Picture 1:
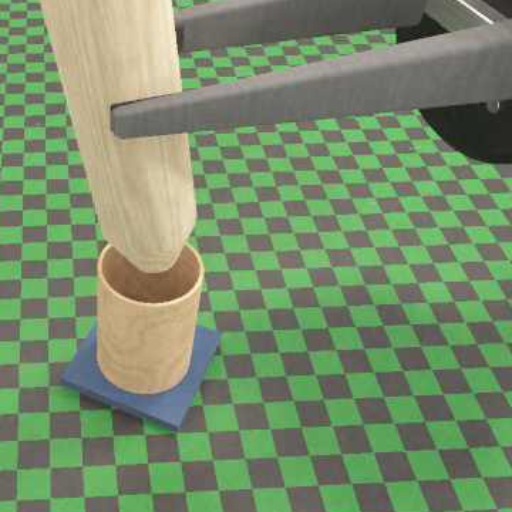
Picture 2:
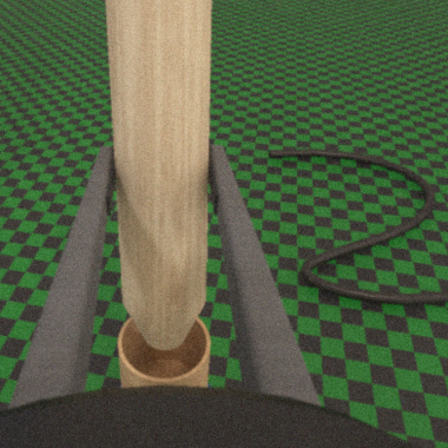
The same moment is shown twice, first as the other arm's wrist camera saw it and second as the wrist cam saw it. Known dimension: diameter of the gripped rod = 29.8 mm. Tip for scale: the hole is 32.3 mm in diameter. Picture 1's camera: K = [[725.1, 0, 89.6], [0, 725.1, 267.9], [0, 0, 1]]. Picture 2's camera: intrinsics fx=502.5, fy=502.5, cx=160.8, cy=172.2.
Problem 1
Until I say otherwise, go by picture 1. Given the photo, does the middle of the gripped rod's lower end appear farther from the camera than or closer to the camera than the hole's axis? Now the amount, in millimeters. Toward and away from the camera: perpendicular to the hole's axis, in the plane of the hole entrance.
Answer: 1 mm farther

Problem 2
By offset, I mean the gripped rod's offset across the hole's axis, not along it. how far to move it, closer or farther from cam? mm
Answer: closer, 1 mm

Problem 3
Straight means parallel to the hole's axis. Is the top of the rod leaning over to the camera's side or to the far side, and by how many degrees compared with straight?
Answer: To the camera's side, 4.9 degrees.

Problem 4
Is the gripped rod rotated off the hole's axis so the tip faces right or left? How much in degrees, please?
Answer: 10.5 degrees right

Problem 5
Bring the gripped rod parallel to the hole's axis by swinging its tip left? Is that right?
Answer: Yes

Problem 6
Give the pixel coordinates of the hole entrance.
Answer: [150, 266]

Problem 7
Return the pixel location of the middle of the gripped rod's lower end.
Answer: [155, 256]

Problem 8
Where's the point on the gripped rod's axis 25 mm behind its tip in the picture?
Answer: [144, 201]

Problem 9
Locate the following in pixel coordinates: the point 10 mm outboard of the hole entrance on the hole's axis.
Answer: [152, 244]

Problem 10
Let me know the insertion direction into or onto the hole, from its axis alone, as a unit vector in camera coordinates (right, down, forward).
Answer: [0.00, 0.70, 0.71]

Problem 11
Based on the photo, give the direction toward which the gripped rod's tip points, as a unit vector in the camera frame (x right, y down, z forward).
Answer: [0.19, 0.64, 0.74]

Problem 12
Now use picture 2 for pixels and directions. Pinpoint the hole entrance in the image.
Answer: [164, 340]

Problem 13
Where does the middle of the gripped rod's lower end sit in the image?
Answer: [164, 336]

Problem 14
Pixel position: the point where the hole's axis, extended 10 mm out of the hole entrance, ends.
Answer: [163, 322]

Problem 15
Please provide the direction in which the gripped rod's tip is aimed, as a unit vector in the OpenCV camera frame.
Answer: [0.02, 0.93, 0.38]

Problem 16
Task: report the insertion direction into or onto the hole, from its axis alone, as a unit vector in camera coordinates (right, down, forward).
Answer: [0.01, 0.83, 0.56]

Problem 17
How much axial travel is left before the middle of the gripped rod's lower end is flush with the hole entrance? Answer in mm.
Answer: 4 mm

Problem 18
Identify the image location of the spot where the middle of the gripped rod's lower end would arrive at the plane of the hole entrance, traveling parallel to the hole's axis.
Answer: [165, 343]

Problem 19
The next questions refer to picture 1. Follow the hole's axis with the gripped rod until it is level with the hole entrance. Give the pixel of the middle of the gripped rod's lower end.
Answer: [154, 265]
